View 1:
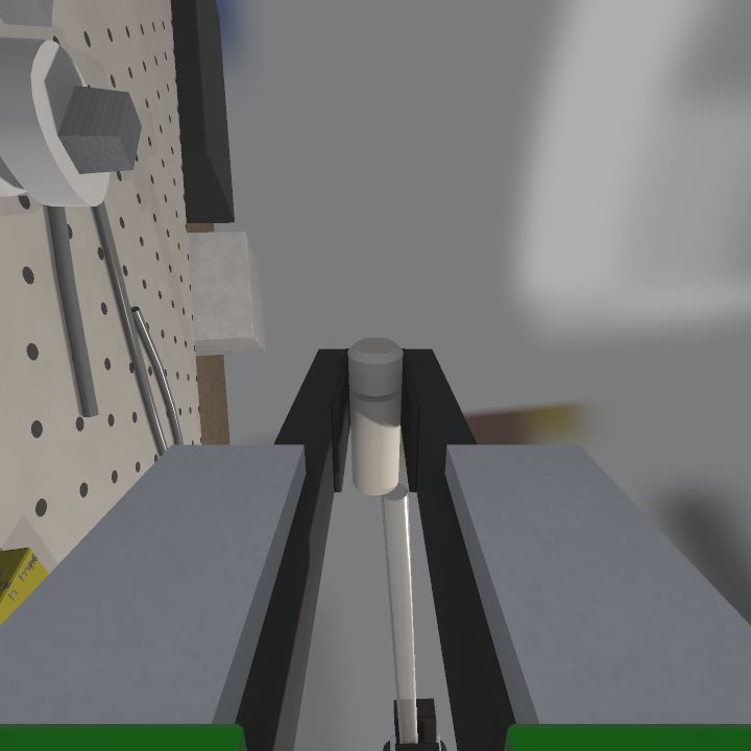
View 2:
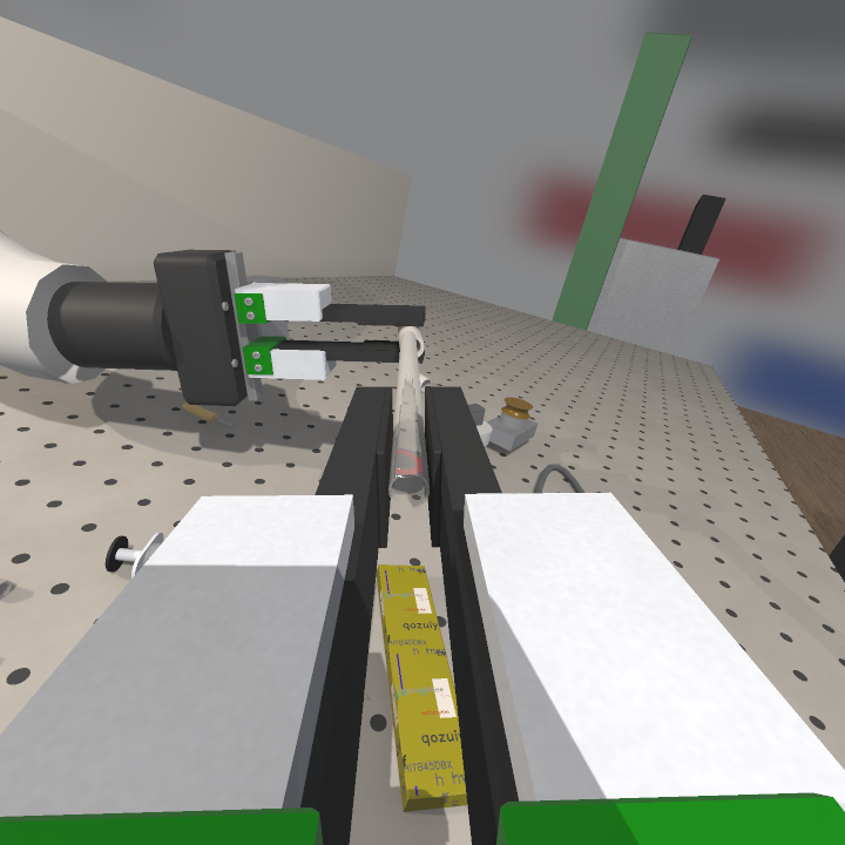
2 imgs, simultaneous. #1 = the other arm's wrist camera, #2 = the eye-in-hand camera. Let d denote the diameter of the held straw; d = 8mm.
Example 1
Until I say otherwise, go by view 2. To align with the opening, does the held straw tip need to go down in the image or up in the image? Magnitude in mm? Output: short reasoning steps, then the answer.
Tip at (408, 338), opening at (412, 346)
Gap along the axis ≈ 2.9 mm
Pushed straight in, it lands at (408, 336)
Its miss has a component of 10.0 px up in the image
Scale that way ≈ 1.8 px/mm
Offset = 10.0 / 1.8 = 5.6 mm
Final answer: Down, 5.6 mm
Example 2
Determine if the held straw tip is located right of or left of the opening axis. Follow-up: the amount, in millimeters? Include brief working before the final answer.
Tip at (408, 338), opening at (412, 346)
Gap along the axis ≈ 2.9 mm
Pushed straight in, it lands at (408, 336)
Its miss has a component of 3.9 px left
Scale that way ≈ 1.83 px/mm
Offset = 3.9 / 1.83 = 2.1 mm
Final answer: Left, 2.1 mm
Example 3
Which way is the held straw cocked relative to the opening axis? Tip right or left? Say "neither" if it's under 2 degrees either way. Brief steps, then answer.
Tip at (408, 338)
50 mm back along its center line: (408, 358)
If it were straight, that would be at (414, 366)
The difference has a component of 5.8 px left
At about 2.29 px/mm, that's 5.8 / 2.29 = 2.5 mm
Its back end leans asin(2.5 / 50) = 3° that way, so its tip points right
Final answer: Right
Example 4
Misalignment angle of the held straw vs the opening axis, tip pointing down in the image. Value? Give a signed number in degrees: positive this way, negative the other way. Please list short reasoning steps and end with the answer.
Tip at (408, 338)
50 mm back along its center line: (408, 358)
If it were straight, that would be at (414, 366)
The difference has a component of 7.3 px up in the image
At about 2.21 px/mm, that's 7.3 / 2.21 = 3.3 mm
Its back end leans asin(3.3 / 50) = 4° that way, so its tip points down in the image
Final answer: 4
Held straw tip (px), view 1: (394, 491)
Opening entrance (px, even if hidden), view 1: (375, 478)
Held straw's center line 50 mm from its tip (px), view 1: (400, 602)
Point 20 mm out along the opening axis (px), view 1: (375, 525)
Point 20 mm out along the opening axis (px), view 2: (414, 357)
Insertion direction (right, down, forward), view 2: [-0.08, -0.41, 0.91]
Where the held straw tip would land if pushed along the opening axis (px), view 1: (394, 483)
